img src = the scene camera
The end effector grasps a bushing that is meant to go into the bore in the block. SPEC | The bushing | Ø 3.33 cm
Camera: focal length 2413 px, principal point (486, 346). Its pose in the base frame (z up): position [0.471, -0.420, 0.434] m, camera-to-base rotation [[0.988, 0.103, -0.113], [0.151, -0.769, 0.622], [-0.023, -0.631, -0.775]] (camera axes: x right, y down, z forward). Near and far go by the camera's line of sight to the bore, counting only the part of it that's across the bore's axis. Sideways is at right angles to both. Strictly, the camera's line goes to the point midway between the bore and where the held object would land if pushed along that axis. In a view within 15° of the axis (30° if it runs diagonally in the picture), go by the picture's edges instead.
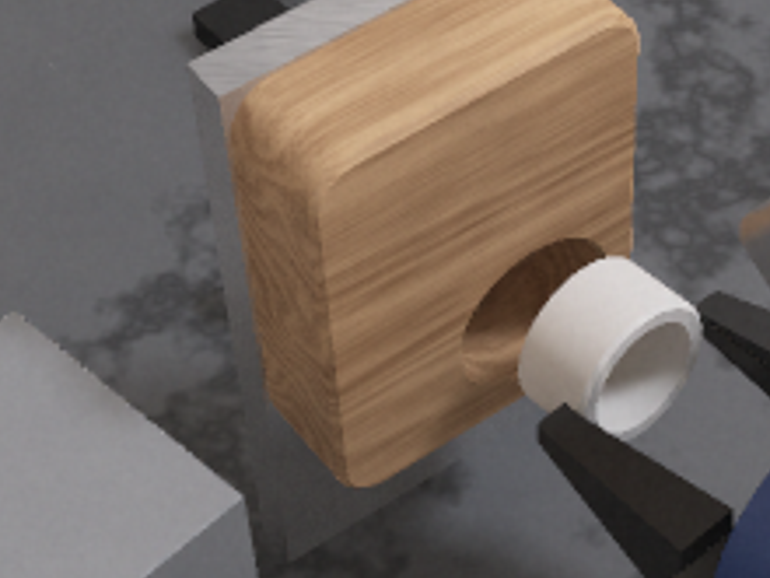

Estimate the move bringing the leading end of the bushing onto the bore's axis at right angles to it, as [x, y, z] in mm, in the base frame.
[-3.1, -3.1, -0.1]
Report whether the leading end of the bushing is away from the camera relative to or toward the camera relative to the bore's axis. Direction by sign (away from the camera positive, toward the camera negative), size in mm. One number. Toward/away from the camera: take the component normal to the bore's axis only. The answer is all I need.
1.9
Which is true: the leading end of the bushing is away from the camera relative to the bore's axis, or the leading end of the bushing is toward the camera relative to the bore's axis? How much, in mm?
away, 1.9 mm
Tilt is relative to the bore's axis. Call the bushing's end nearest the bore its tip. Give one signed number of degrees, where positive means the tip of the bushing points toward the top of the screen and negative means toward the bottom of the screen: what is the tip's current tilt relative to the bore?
-6
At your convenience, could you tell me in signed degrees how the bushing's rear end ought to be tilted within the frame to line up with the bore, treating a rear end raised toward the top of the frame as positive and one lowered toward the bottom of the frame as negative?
-6°
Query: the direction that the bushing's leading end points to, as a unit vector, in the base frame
[-0.78, 0.63, -0.05]
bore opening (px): (534, 312)
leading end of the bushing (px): (580, 329)
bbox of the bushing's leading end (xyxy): [518, 256, 640, 401]
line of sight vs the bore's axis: 59 degrees
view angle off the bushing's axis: 60 degrees
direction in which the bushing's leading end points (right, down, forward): [-0.67, -0.53, 0.52]
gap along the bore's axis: 9.0 mm
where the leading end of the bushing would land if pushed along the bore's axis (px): (552, 302)
